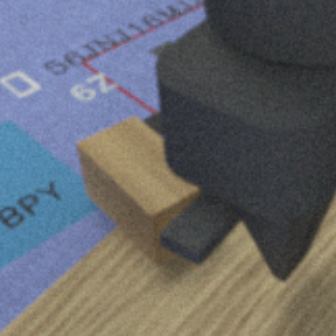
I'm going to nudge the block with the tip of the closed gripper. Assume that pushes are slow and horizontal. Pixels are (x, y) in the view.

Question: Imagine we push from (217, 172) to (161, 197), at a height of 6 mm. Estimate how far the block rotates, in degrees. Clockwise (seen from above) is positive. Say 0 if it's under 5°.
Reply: 0
